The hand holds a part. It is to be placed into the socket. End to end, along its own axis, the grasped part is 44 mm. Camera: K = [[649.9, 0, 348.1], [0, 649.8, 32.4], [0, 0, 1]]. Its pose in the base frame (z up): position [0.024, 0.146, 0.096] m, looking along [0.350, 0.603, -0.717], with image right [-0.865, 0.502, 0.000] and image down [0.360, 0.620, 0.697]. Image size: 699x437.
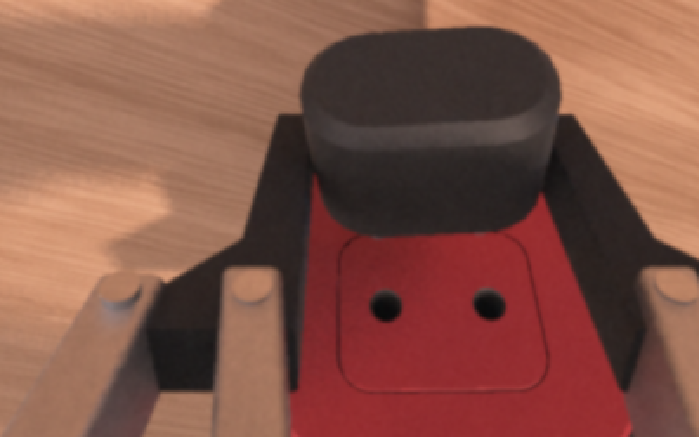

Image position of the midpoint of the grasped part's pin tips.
(428, 228)

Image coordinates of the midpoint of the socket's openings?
(437, 304)

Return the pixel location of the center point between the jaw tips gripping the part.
(424, 140)

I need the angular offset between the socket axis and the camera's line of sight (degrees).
24°

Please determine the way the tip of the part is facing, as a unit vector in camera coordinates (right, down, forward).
[0.09, 0.71, 0.70]

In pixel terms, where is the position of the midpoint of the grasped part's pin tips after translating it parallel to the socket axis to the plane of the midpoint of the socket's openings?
(427, 243)

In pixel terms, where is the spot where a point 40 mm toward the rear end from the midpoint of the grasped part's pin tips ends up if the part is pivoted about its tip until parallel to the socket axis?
(442, 91)

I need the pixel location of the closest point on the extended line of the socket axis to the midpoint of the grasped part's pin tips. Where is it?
(439, 290)

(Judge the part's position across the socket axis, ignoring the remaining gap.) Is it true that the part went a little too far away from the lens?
Yes

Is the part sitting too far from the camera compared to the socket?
Yes

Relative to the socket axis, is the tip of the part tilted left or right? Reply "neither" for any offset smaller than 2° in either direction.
right

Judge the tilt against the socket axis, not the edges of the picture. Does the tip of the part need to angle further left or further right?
Further left

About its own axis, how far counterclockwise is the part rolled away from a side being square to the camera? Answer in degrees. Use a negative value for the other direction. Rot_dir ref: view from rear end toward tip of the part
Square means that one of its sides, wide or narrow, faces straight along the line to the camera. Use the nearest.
5

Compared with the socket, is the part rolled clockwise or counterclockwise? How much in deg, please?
0°

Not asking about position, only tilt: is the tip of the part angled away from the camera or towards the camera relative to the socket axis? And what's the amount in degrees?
away, 1°

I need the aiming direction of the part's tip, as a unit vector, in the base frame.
[0.42, 0.91, 0.00]

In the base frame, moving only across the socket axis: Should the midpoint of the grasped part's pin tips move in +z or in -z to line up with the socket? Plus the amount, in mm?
+z, 12 mm
